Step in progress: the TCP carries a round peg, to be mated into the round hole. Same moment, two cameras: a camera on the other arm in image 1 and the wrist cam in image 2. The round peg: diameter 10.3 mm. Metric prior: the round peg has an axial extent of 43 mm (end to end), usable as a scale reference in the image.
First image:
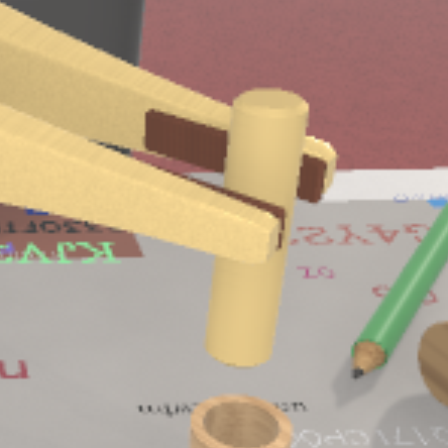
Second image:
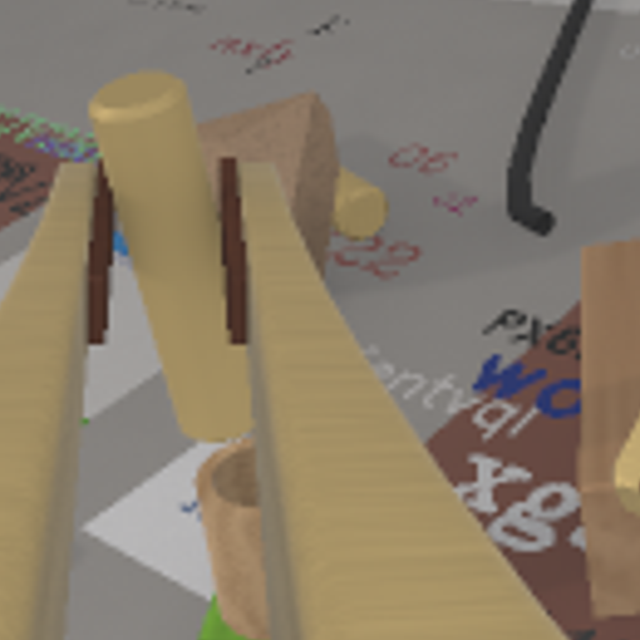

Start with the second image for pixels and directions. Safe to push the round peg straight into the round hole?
Not yet. Swing the round peg's rear end 5 degrees right, pivoting on its leading end. Shift the round peg 3.1 mm right and 2.8 mm farther from the camera. Then guide it straight in.
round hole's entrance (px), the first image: x=240, y=424
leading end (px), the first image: x=237, y=353
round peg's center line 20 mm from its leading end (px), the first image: x=252, y=242
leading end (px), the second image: x=224, y=420
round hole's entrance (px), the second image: x=260, y=475
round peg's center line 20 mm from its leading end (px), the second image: x=185, y=276
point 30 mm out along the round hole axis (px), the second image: x=227, y=267
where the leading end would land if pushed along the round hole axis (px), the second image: x=237, y=493
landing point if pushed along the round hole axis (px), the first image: x=232, y=408
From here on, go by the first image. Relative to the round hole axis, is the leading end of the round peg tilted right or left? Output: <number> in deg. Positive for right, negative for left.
-2
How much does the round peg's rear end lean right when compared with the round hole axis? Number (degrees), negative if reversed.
2
